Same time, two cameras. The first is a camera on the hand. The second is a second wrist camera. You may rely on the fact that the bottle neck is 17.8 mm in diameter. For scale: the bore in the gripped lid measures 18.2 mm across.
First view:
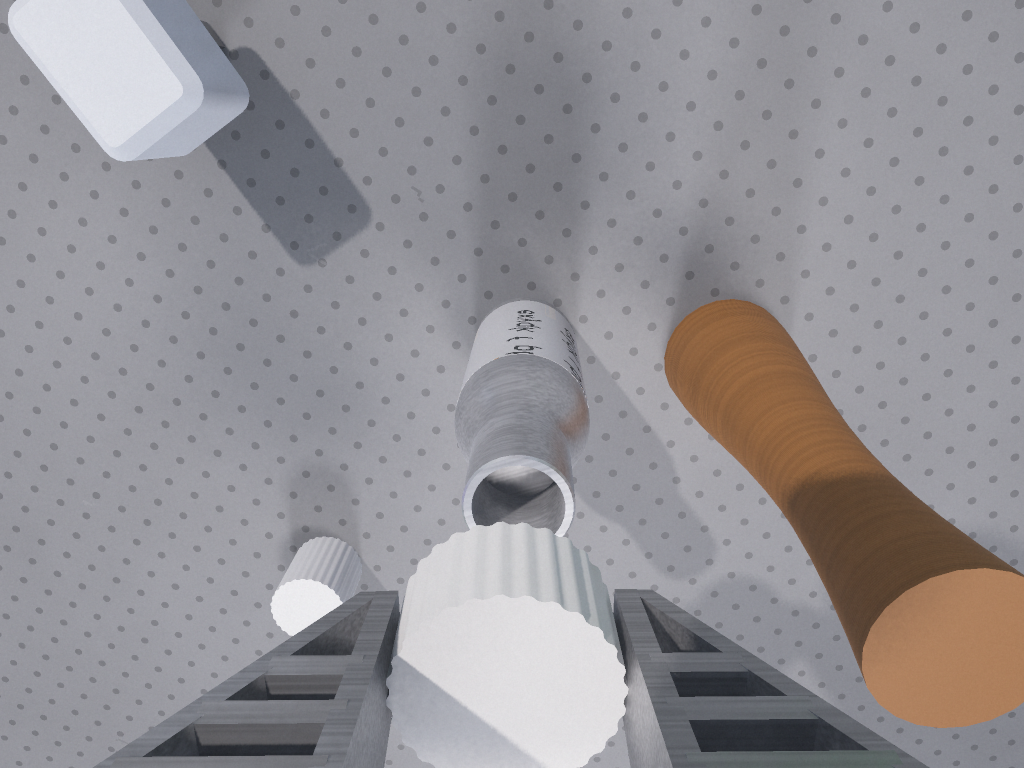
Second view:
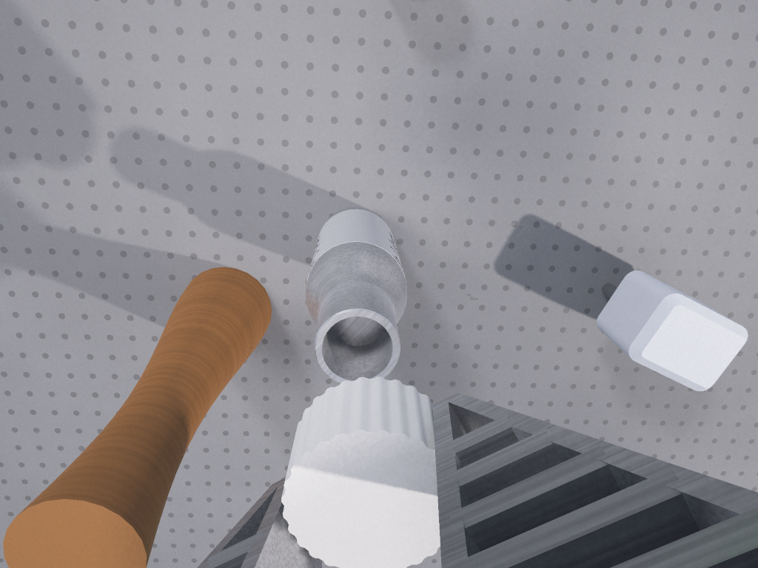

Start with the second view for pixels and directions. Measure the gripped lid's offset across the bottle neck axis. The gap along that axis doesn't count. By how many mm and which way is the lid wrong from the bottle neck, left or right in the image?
2.0 mm right
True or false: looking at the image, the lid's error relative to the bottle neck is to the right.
True
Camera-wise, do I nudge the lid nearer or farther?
nearer
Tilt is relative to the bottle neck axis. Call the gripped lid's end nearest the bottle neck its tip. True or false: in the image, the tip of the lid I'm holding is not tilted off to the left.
True
